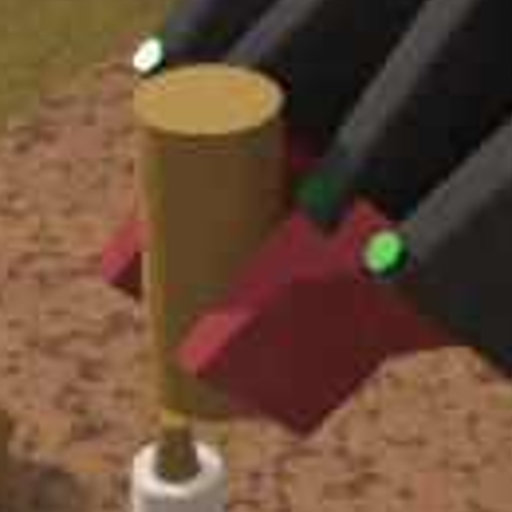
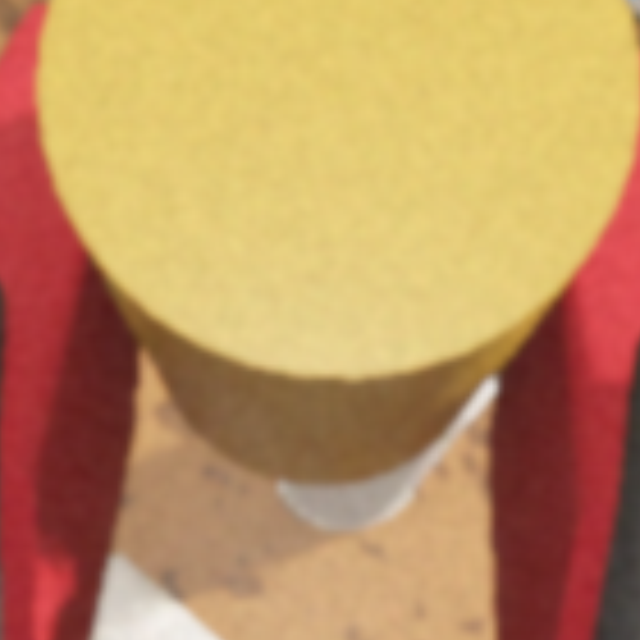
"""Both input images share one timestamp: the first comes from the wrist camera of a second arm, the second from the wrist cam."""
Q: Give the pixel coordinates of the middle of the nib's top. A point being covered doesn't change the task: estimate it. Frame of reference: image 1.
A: [173, 418]
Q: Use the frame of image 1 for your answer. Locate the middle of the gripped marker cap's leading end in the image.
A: [215, 382]
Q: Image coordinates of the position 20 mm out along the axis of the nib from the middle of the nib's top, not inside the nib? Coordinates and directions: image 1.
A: [168, 302]
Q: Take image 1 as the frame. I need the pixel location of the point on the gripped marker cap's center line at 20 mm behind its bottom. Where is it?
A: [211, 261]
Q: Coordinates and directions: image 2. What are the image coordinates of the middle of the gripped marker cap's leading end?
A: [323, 309]
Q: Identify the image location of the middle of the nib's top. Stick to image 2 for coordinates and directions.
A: [401, 255]
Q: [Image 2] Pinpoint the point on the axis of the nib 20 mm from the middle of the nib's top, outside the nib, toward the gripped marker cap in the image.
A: [423, 176]
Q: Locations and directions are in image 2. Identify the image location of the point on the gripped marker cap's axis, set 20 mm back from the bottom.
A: [329, 233]
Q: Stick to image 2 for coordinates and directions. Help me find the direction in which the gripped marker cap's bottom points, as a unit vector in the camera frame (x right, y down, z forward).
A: [-0.06, 0.28, 0.96]
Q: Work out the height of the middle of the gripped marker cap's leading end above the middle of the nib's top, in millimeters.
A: 7.4
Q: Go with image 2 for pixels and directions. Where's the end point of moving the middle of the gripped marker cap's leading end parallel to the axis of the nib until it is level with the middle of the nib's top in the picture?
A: [321, 330]
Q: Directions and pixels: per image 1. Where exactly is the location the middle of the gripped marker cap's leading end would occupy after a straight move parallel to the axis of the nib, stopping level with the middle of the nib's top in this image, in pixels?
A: [216, 424]
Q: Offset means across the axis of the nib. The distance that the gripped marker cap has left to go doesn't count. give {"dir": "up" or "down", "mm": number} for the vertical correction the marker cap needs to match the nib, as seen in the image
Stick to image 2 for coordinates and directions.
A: {"dir": "up", "mm": 4.2}
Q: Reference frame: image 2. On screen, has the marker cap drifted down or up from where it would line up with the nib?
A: Down
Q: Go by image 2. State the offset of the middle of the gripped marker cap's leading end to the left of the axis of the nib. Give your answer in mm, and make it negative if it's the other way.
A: 4.4
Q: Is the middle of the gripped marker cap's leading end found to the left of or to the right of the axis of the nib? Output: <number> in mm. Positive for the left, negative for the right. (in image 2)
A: 4.4
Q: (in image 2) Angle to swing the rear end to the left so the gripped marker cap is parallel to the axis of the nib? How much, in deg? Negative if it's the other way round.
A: 0
